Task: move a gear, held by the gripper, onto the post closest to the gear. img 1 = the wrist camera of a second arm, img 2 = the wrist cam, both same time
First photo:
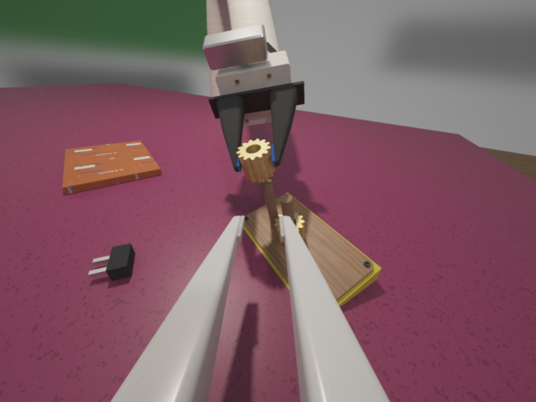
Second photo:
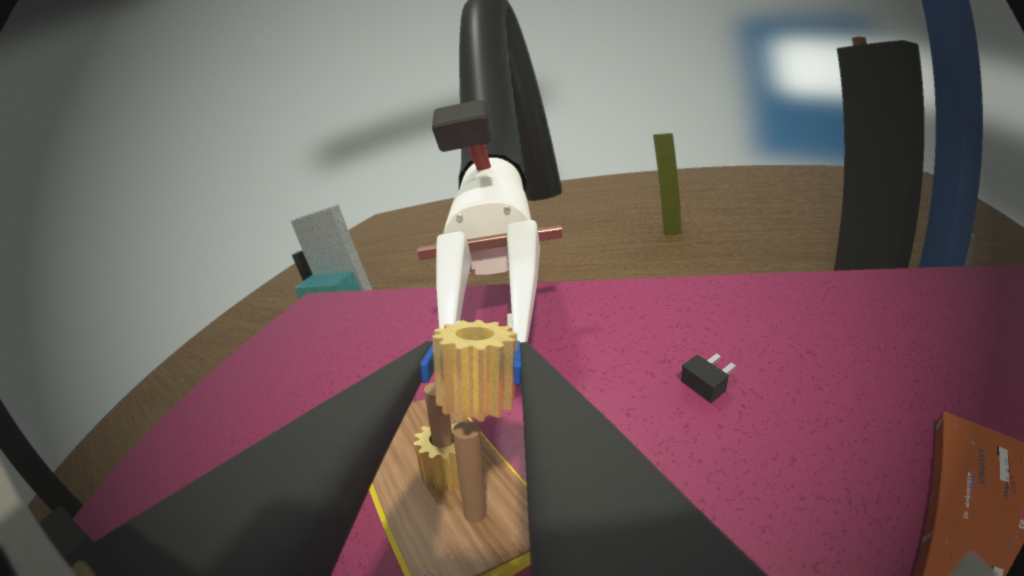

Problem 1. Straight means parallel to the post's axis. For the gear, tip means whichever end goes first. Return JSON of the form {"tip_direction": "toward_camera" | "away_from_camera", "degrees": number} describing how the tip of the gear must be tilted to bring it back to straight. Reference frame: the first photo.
{"tip_direction": "toward_camera", "degrees": 5}
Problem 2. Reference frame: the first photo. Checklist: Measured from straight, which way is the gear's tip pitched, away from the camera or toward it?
The tip is pitched 5° away from the camera.
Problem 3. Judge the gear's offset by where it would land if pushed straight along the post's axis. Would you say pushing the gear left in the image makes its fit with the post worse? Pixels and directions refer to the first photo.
Yes
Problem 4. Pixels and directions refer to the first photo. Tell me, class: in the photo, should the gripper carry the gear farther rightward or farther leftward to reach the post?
It should carry it farther rightward.
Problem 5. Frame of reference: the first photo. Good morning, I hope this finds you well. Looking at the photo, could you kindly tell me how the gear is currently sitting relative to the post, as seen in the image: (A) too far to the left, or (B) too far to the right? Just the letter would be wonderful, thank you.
A
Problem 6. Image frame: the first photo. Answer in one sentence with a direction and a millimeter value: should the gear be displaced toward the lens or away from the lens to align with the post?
It should be displaced 1.1 mm away from the lens.
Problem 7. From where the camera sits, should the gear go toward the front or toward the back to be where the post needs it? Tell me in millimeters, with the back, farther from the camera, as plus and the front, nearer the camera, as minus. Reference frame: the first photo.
+1.1 mm
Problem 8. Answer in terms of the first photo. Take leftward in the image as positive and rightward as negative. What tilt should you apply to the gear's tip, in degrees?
2°
